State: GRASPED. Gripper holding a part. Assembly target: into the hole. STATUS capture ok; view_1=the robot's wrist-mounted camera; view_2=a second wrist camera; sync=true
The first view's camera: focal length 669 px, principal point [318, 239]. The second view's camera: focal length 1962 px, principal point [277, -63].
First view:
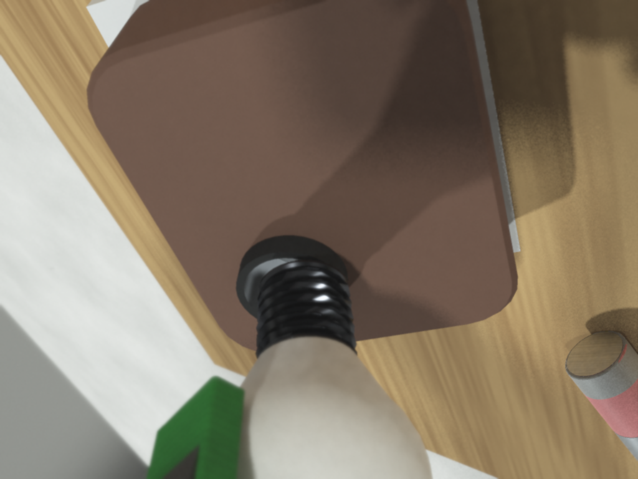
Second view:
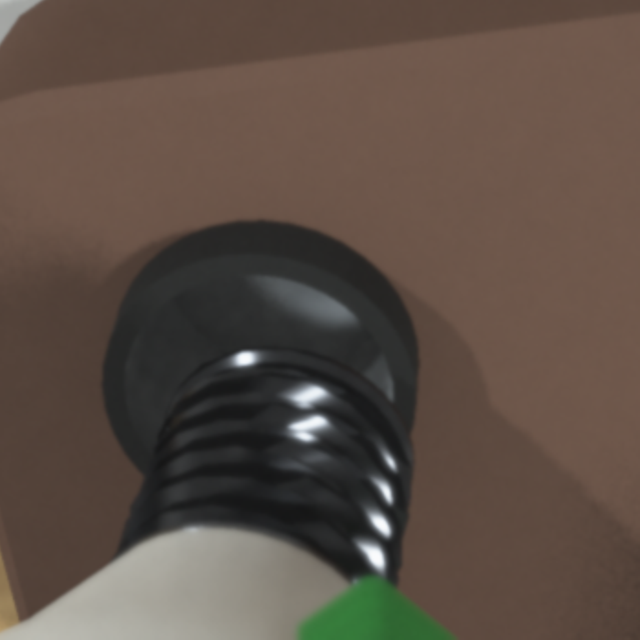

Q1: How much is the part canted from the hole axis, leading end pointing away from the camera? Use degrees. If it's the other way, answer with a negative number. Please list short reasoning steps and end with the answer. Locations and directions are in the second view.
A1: Leading end at [290, 443]
10 mm back along its center line: [261, 554]
If it were straight, that would be at [275, 540]
The difference has a component of 17.1 px farther from the camera
At about 13.73 px/mm, that's 17.1 / 13.73 = 1.2 mm
Its back end leans asin(1.2 / 10) = 7° that way, so its leading end points closer to the camera
=> -7
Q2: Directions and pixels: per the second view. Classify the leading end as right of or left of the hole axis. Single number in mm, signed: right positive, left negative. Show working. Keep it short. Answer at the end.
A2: Leading end at [290, 443], hole at [258, 394]
Gap along the axis ≈ 1.2 mm
Pushed straight in, it lands at [292, 432]
Its miss has a component of 40.3 px right
Scale that way ≈ 15.34 px/mm
Offset = 40.3 / 15.34 = 2.6 mm
=> 2.6
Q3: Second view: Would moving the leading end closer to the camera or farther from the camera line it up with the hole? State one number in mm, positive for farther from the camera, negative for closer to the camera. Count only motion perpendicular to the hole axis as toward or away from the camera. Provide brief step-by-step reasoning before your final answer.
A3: The second view: leading end at [290, 443], hole at [258, 394]
The first view: leading end at [303, 288], hole at [291, 293]
Let g be the gap along the axis, d the offset away from the second view's camera, and s the offset to the right in the second view
s ≈ 2.6 mm
In the second view it looks 2.7 mm out along the axis: 0.56 g + 0.83 d - 0.02 s = 2.7
In the first view it looks -1.1 mm out along the axis: 0.72 g - 0.08 d - 0.69 s = -1.1
Solving: g = 1.2 mm, d = 2.5 mm
=> -2.5
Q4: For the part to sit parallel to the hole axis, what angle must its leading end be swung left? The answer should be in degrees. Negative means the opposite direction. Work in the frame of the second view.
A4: 4
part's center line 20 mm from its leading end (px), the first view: [307, 384]
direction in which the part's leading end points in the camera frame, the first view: [-0.05, -0.71, 0.70]
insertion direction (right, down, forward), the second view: [0.10, -0.34, 0.93]
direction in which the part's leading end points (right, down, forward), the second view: [0.18, -0.44, 0.88]
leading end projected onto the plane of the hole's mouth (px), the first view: [304, 283]
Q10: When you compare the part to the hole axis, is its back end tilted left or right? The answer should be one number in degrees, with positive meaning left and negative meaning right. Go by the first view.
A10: -8
